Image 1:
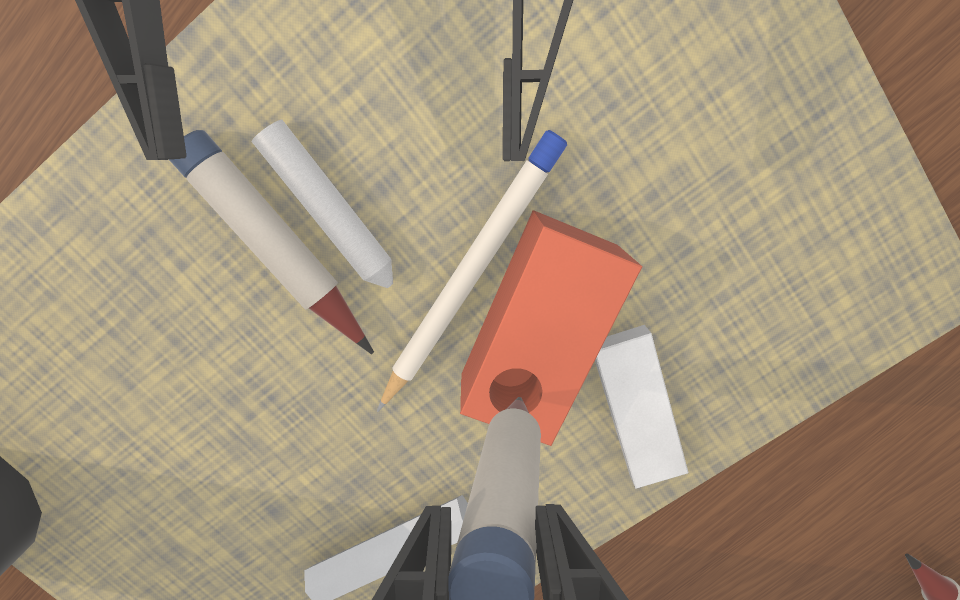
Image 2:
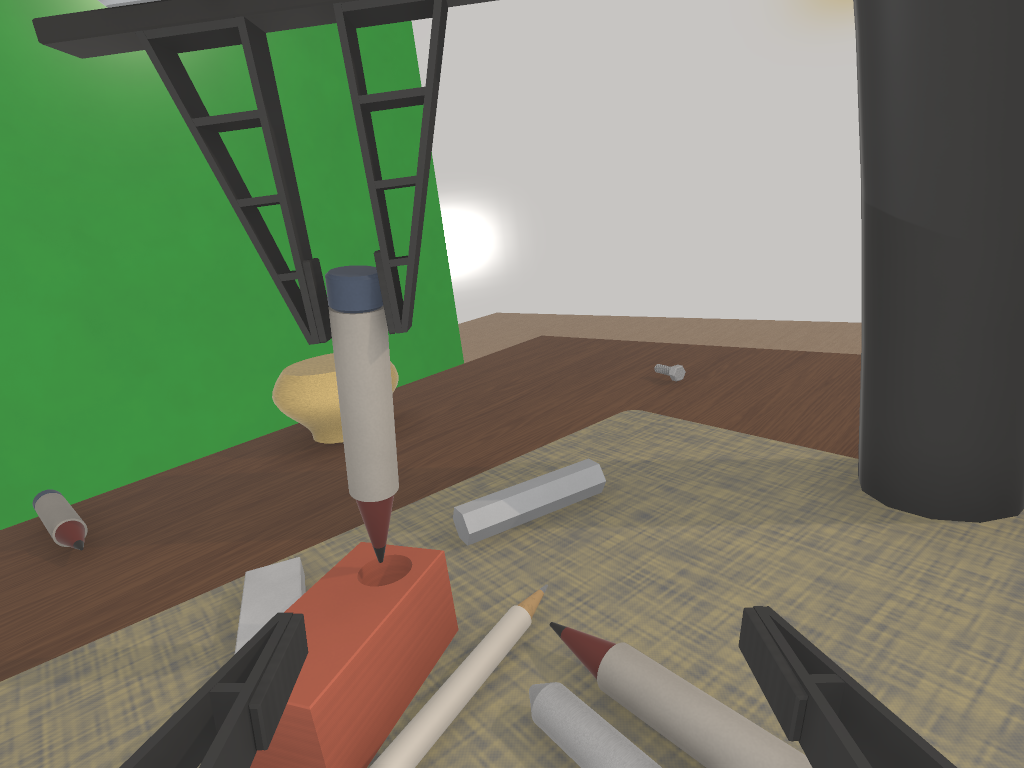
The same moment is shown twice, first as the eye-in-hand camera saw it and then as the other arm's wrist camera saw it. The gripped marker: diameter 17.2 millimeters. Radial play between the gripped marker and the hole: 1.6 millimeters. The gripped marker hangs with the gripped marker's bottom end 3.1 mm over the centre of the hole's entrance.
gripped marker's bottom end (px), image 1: (519, 399)
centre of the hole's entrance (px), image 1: (515, 392)
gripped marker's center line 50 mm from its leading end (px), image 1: (510, 458)
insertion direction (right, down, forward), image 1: [-0.02, -0.31, 0.95]
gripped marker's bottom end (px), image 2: (380, 561)
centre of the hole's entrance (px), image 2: (385, 569)
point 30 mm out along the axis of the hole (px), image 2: (369, 497)
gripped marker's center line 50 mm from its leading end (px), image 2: (370, 443)
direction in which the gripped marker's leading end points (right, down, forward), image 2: [-0.01, 0.91, 0.41]
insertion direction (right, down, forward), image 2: [0.13, 0.95, 0.29]
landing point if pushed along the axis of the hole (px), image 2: (382, 568)
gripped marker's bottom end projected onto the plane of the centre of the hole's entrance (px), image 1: (518, 395)
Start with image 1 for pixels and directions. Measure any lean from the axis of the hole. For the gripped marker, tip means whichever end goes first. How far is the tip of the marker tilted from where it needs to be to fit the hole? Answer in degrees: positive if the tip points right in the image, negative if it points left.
+7°
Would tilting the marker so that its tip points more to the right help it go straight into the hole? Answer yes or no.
no
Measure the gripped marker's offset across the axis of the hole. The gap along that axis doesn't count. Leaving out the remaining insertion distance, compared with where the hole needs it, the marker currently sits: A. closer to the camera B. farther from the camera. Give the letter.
B
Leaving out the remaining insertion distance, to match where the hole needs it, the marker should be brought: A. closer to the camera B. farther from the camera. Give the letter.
A
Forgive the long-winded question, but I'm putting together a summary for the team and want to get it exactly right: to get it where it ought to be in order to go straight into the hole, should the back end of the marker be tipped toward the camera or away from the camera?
Away
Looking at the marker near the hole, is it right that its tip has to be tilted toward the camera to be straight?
Yes
